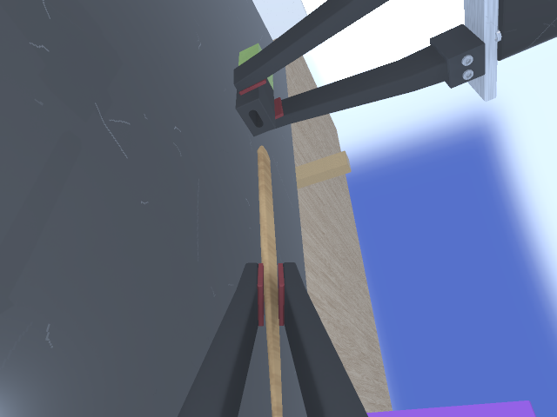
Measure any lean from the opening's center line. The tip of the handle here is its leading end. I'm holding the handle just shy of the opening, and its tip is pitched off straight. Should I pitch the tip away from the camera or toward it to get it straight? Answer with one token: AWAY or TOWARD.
AWAY
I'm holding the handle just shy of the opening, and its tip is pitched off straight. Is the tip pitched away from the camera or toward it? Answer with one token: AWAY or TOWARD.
TOWARD
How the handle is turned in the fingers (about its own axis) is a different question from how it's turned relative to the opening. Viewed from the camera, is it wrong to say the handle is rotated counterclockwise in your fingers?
No
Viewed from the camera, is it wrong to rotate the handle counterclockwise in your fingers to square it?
Yes
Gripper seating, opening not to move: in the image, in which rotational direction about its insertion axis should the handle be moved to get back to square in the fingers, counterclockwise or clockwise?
Clockwise
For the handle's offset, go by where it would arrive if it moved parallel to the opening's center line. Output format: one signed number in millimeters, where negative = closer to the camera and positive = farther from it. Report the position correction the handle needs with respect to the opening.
-10
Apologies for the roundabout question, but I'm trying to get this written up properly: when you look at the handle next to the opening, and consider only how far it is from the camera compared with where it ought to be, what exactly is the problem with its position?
It's too far from the camera
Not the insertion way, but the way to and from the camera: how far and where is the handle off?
10 mm too far from the camera
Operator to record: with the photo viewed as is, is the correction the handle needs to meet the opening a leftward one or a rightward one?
Leftward
